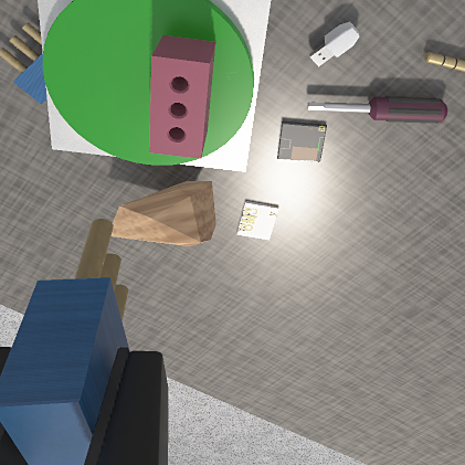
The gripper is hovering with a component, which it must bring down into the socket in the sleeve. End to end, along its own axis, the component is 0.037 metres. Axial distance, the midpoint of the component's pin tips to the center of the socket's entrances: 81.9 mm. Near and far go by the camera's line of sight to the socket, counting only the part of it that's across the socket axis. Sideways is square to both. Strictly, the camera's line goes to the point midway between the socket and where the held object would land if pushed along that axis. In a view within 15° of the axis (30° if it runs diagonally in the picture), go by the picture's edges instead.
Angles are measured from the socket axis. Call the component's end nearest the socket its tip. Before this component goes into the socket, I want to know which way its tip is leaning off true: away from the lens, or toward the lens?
Toward the lens
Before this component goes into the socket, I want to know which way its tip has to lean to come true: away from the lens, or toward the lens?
Away from the lens
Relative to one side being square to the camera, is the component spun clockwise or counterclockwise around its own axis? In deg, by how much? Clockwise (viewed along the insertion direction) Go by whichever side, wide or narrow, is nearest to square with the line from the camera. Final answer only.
counterclockwise, 18°
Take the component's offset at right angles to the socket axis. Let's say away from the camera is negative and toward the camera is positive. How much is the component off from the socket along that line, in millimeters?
+10.9 mm
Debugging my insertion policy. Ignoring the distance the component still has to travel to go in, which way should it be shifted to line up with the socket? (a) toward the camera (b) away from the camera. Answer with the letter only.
b
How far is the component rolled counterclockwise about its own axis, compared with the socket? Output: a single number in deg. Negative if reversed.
7
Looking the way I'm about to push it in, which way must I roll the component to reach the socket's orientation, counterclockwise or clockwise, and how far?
Clockwise, 7°.
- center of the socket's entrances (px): (177, 110)
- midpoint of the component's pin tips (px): (111, 259)
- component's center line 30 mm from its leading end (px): (74, 406)
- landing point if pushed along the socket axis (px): (177, 85)
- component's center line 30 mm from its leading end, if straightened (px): (58, 399)
